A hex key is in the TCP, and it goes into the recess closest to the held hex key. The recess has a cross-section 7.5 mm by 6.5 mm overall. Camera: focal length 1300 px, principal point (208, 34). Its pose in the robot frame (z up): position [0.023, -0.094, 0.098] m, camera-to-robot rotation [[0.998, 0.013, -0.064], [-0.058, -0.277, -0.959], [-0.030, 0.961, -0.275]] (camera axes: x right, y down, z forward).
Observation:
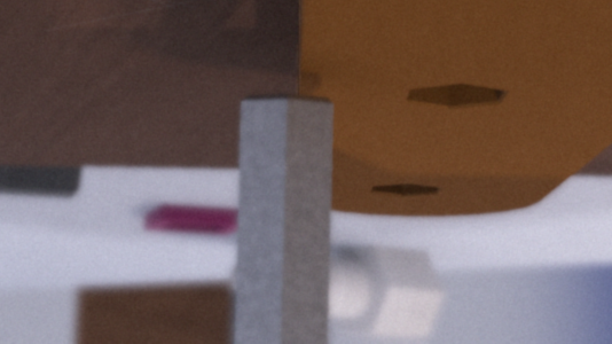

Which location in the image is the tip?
(287, 98)
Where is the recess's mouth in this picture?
(455, 97)
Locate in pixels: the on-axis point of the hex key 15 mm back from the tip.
(281, 333)
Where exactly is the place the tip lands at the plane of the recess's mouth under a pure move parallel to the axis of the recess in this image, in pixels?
(287, 68)
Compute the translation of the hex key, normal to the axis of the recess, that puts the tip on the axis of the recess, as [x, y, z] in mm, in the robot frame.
[11.8, -7.3, 0.0]
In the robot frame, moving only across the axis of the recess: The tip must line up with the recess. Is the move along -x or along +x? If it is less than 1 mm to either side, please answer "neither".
+x
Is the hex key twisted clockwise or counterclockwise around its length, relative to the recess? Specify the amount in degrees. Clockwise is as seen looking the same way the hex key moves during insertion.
0.0 deg
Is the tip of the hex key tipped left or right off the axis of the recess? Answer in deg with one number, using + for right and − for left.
1.1
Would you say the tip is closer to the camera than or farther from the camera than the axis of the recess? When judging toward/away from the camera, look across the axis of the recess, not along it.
Closer
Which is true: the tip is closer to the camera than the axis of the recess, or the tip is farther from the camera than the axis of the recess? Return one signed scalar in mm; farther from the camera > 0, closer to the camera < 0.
-8.1
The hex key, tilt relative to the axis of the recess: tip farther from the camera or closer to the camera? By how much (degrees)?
Closer, 6.5 deg
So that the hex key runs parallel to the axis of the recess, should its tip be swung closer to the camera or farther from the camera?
Farther
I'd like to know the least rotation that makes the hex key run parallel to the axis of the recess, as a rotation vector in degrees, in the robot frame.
[-7, 1, 0]
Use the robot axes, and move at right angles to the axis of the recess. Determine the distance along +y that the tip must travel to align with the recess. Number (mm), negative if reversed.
-7.3
